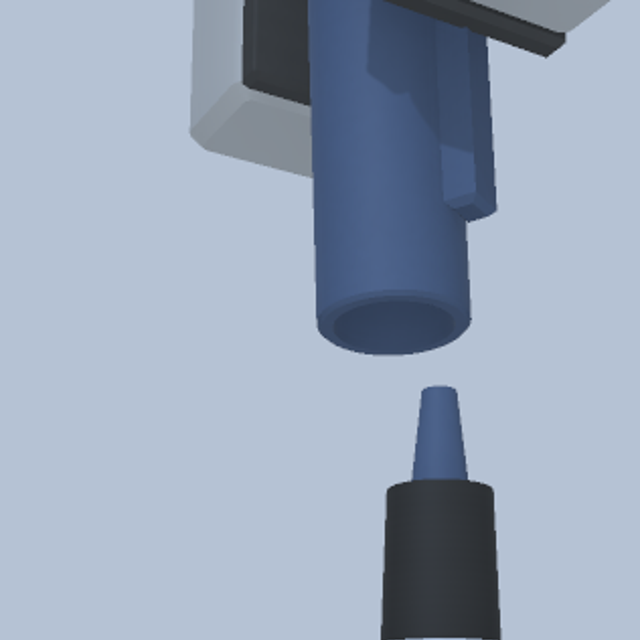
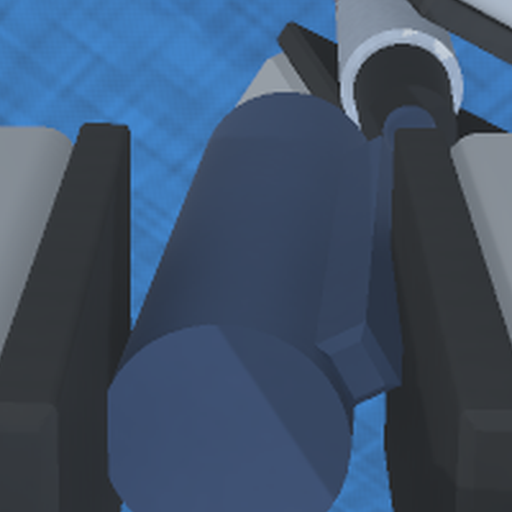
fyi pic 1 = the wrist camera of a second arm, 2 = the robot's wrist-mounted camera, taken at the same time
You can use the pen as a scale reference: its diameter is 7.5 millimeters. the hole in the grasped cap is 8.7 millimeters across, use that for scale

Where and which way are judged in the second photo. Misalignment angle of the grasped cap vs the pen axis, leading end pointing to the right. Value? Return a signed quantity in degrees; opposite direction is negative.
4

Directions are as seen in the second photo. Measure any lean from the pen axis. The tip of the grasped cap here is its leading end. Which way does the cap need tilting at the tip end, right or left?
Left

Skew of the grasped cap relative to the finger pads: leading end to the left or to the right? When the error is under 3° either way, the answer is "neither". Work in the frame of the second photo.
right

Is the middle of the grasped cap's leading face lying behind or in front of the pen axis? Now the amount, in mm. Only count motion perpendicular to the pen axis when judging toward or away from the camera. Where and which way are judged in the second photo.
2.4 mm in front

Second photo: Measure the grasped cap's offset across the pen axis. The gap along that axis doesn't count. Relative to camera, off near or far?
Near
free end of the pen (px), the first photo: (439, 391)
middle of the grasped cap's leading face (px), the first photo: (394, 327)
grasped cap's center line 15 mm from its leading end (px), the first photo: (386, 134)
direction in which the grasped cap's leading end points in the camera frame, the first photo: [0.04, 0.98, -0.20]
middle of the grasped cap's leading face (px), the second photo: (288, 173)
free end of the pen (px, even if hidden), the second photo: (415, 161)
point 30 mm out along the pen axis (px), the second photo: (452, 361)
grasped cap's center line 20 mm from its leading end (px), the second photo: (257, 305)
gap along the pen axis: 7.2 mm
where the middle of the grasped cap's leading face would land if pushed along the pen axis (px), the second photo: (290, 137)
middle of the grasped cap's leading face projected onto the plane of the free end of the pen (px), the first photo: (394, 426)
